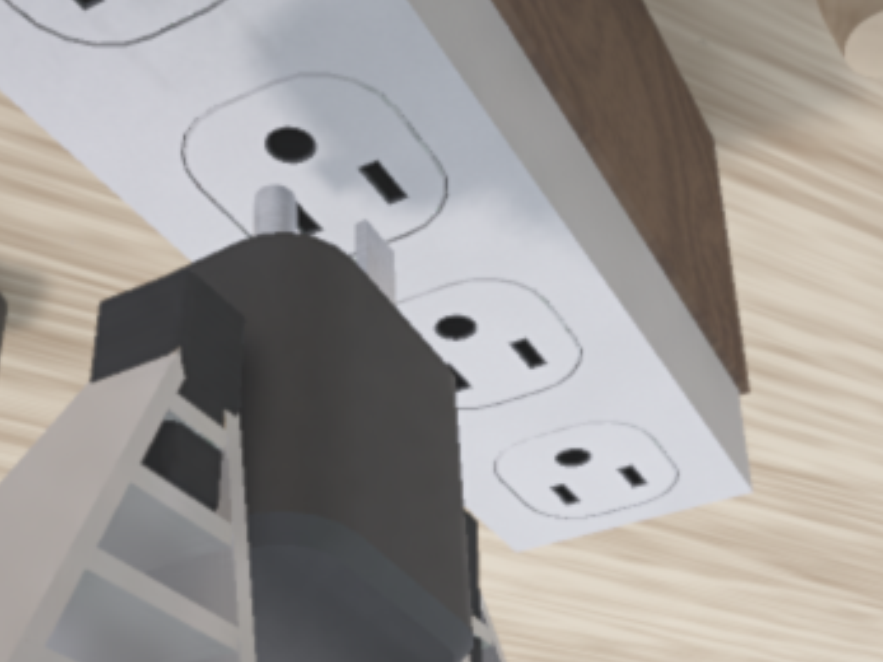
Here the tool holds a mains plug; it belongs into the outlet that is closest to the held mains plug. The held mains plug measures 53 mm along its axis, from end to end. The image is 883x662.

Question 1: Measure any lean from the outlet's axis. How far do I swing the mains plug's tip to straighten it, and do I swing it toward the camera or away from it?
5.0°, toward the camera
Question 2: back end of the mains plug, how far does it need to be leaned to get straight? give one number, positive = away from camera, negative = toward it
+5.0°
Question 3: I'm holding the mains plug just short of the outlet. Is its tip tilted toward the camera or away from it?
Away from the camera.
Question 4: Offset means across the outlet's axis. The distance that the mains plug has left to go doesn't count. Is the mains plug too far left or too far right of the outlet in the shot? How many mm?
Left, 1.3 mm
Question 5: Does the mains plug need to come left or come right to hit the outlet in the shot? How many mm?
Right, 1.3 mm
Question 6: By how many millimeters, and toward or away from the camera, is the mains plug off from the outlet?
4.5 mm toward the camera.
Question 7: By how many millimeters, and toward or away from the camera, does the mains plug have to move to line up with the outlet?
4.5 mm away from the camera.
